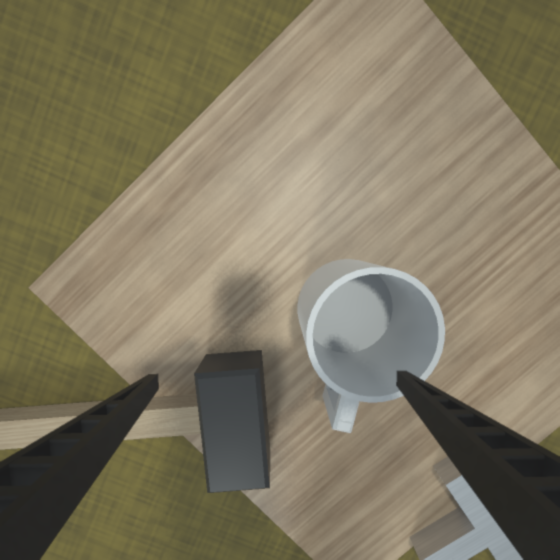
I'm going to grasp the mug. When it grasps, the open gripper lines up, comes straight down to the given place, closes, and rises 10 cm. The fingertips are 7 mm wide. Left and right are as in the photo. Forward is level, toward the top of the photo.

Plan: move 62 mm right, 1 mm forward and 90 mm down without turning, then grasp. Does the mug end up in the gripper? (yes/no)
yes

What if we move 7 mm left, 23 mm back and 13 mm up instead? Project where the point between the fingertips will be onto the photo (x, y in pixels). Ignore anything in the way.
[259, 448]

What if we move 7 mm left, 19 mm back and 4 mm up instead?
[261, 428]

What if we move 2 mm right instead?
[283, 379]

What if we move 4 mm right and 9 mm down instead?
[285, 370]

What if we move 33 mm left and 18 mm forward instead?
[198, 337]

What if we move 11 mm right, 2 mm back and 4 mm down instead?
[302, 380]

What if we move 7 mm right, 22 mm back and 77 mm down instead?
[287, 362]

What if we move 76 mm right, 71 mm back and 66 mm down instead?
[394, 442]
